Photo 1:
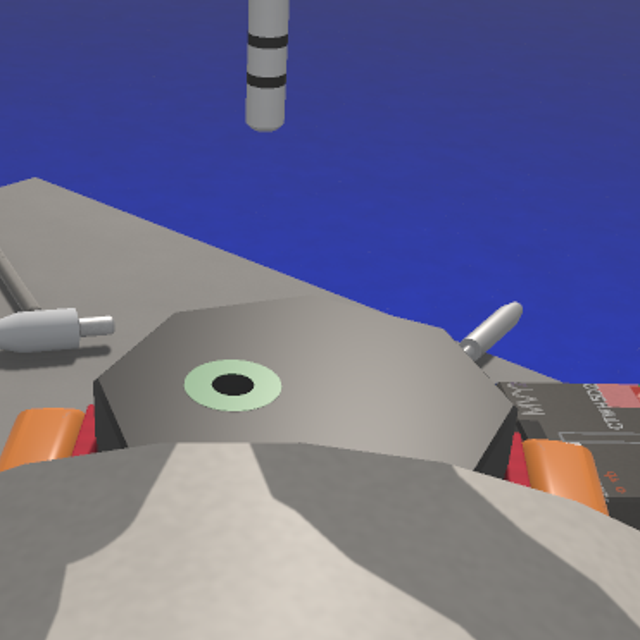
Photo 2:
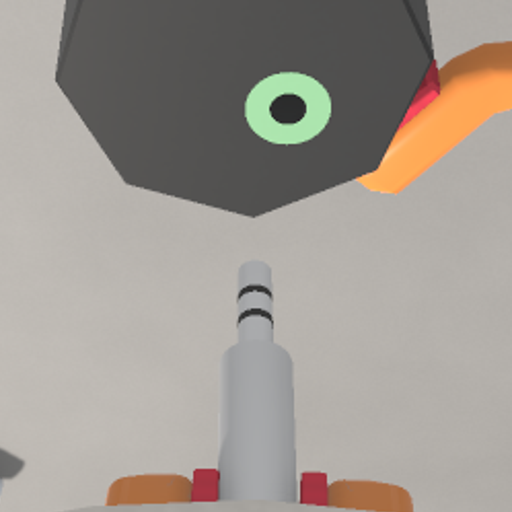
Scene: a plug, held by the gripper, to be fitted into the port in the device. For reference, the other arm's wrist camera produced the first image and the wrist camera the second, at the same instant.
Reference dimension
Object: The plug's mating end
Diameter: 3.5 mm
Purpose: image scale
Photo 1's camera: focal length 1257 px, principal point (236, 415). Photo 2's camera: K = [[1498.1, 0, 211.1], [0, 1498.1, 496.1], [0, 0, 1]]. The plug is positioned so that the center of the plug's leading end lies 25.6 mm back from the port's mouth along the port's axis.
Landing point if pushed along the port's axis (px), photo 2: (253, 119)
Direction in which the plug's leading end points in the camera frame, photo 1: [-0.02, 0.84, 0.55]
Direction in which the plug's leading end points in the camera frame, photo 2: [0.01, -0.77, 0.64]
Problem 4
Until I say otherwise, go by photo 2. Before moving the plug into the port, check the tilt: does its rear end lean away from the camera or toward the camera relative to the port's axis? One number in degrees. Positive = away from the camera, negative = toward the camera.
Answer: 0
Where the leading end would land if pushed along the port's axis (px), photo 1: (255, 367)
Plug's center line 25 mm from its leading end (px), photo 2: (256, 450)
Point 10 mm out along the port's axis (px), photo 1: (235, 296)
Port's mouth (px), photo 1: (232, 384)
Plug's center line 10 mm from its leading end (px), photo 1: (268, 16)
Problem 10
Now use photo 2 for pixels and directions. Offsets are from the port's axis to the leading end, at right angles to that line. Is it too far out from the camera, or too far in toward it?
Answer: Too far out from the camera, 1.3 mm.
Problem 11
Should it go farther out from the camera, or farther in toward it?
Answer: Farther in toward the camera, 1.3 mm.
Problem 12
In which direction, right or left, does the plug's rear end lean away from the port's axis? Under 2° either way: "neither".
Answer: neither
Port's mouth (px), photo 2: (288, 109)
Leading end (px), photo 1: (264, 127)
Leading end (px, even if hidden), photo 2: (254, 269)
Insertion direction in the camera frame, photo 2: [0.01, -0.77, 0.64]
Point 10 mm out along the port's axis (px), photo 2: (289, 163)
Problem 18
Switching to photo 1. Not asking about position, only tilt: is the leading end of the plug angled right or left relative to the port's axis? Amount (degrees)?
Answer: 0°
